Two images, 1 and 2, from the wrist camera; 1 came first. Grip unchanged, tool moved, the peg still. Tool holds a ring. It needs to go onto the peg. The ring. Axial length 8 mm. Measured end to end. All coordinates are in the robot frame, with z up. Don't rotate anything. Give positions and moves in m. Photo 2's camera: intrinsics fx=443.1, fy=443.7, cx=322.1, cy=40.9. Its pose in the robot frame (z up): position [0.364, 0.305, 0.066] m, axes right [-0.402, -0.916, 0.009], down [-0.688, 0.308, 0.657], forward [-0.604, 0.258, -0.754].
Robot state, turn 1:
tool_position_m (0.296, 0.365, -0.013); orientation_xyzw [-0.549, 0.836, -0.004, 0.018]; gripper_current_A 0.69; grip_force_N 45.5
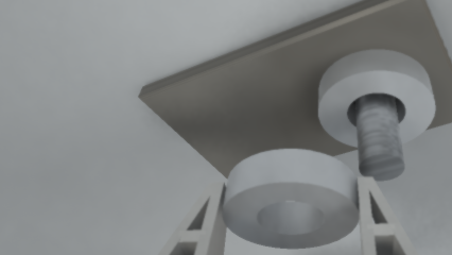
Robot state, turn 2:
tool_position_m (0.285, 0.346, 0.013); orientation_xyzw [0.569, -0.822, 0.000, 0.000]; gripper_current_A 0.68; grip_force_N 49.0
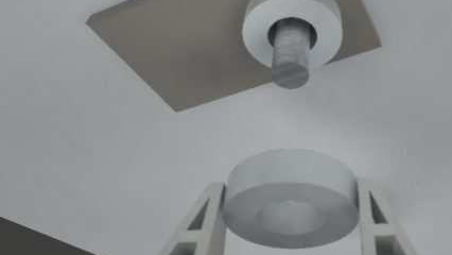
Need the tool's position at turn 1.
(0.296, 0.365, -0.013)
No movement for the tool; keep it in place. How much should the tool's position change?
(0.000, 0.000, 0.000)
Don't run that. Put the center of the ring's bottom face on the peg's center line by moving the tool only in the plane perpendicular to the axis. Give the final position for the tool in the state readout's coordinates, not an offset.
(0.291, 0.345, 0.013)
